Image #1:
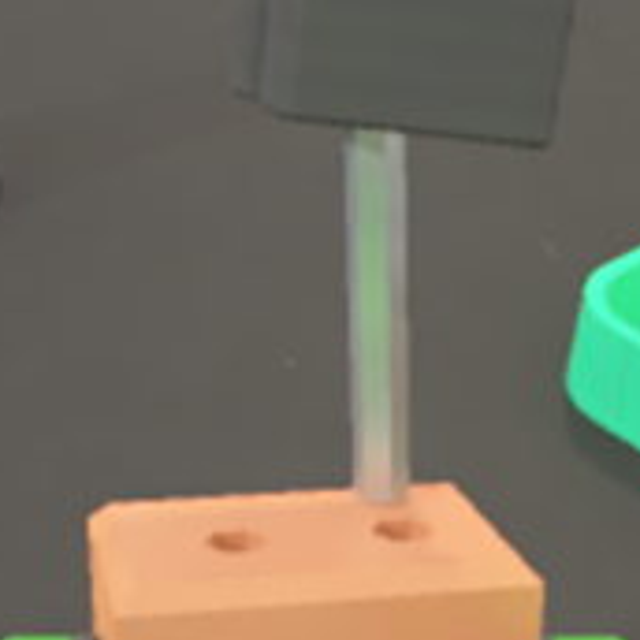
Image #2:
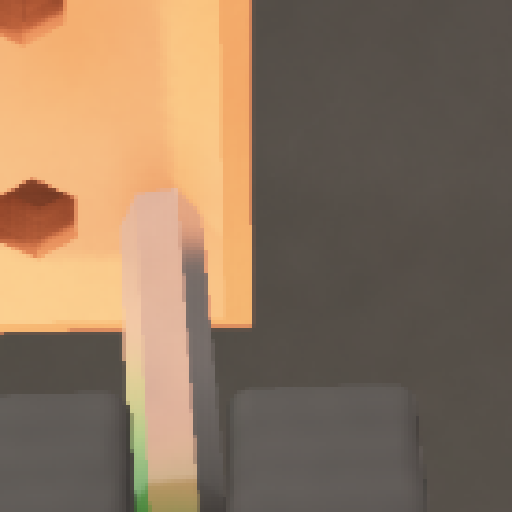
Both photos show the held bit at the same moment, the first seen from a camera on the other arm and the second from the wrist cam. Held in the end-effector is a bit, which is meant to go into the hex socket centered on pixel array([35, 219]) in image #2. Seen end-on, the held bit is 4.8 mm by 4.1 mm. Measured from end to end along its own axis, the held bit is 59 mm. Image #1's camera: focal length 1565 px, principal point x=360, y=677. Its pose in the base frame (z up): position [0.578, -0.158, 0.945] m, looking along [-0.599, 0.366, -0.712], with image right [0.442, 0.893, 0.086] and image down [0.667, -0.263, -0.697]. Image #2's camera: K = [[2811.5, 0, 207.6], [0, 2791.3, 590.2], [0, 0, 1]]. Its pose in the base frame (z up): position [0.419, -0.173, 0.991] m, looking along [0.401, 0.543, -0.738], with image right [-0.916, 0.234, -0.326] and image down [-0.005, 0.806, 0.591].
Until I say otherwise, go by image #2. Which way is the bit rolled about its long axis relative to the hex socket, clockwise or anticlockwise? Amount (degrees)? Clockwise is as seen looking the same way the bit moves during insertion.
23° clockwise
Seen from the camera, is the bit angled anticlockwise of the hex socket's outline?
No
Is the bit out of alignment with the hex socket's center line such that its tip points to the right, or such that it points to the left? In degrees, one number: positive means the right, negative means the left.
-1
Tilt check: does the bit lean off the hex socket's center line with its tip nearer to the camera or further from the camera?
Further
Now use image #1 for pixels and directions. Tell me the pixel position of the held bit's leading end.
x=381, y=499
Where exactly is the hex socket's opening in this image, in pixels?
x=402, y=530
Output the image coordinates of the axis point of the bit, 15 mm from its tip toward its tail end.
x=378, y=327
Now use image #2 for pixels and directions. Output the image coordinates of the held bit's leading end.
x=161, y=219
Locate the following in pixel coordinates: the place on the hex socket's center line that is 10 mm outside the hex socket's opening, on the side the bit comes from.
x=30, y=314
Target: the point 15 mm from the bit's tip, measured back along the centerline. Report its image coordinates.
x=169, y=356
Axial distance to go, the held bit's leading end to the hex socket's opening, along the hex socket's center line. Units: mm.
0 mm
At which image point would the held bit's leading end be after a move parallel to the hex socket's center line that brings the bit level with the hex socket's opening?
x=161, y=217
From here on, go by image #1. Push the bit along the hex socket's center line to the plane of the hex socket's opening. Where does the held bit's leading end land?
x=381, y=501
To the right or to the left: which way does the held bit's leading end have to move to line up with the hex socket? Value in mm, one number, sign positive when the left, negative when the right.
-2
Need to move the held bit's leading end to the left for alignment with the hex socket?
No
